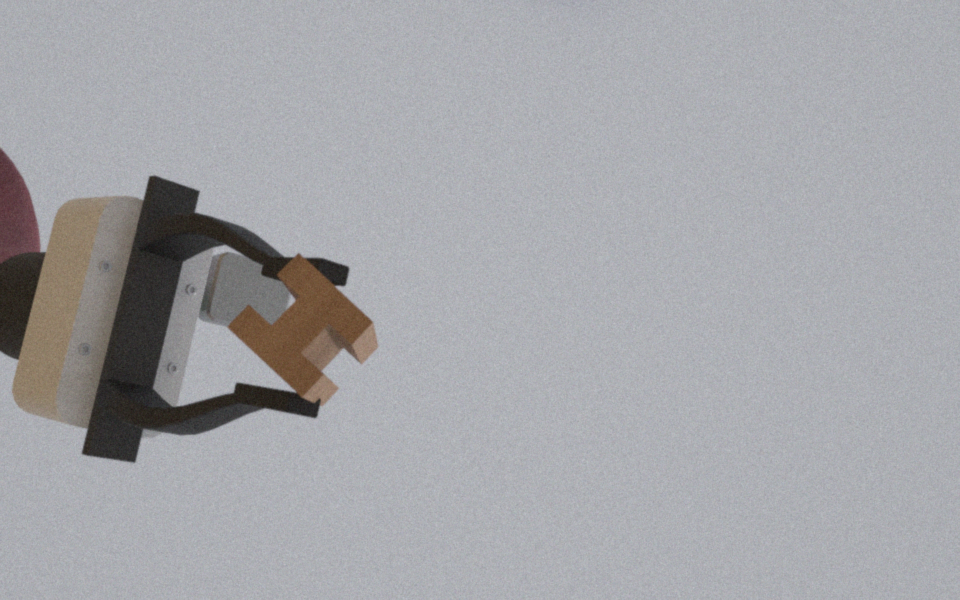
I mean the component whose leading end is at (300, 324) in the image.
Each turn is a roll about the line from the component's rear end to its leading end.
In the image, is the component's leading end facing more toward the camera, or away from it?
toward

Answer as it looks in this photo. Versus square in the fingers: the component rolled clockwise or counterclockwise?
clockwise

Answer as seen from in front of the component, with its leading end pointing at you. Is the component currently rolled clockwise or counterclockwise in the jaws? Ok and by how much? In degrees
31.3° clockwise

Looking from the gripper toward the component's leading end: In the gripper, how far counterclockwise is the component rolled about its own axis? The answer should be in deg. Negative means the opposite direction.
31.3
